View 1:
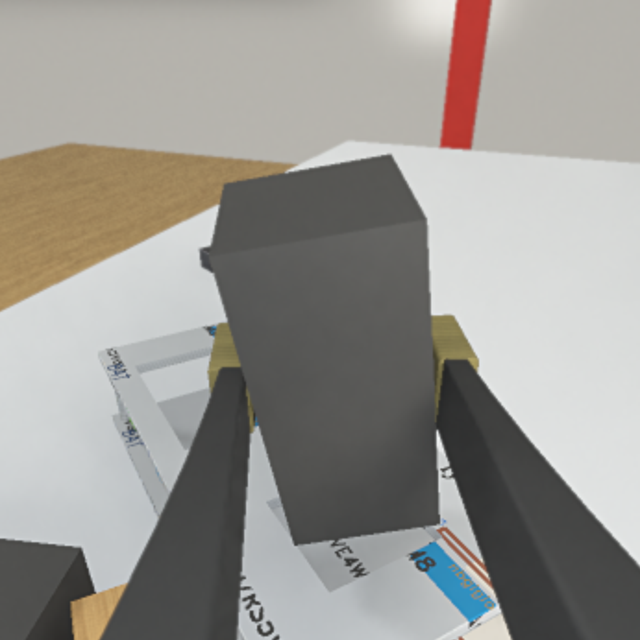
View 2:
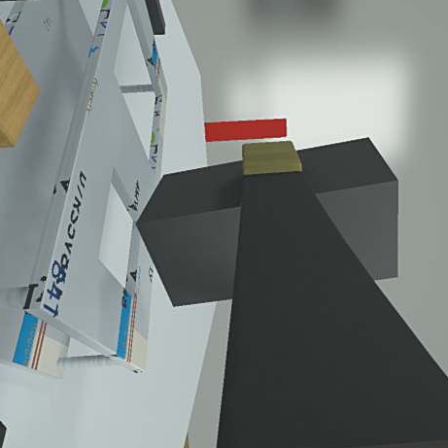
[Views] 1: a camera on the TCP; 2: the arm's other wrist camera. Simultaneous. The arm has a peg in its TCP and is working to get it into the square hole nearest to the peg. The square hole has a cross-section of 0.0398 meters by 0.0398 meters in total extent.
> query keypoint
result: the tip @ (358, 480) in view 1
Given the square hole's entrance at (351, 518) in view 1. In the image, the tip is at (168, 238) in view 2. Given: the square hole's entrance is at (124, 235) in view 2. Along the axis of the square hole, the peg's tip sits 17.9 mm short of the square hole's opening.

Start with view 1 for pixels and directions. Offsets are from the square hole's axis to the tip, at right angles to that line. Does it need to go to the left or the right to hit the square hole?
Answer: left

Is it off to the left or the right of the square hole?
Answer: right

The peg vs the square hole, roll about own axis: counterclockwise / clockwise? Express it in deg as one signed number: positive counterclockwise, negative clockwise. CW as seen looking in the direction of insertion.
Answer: -27

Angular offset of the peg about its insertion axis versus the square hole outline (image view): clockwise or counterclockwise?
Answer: clockwise

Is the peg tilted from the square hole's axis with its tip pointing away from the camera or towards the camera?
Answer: away

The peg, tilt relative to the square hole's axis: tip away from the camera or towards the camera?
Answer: away

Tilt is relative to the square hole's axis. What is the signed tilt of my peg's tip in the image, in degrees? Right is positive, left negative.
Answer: 9°

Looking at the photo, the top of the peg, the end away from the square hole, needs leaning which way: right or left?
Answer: right

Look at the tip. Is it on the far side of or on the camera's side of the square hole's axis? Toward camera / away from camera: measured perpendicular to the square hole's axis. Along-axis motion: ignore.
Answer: camera's side

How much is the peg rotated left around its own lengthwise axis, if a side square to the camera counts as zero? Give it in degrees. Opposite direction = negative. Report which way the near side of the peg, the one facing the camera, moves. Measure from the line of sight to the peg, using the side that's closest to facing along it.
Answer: 0
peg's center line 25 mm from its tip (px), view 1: (347, 417)
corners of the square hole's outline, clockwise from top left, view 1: (265, 501), (368, 461), (443, 537), (329, 592)
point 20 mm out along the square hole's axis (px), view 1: (353, 469)
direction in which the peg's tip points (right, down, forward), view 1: [0.16, 0.78, 0.60]
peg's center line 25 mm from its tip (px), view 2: (228, 228)
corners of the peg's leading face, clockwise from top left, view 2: (163, 174), (191, 248), (173, 307), (135, 223)
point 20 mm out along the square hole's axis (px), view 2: (173, 232)
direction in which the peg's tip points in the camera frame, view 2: [-0.98, 0.15, 0.13]
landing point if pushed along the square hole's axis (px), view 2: (123, 241)
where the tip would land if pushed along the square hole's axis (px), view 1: (355, 524)
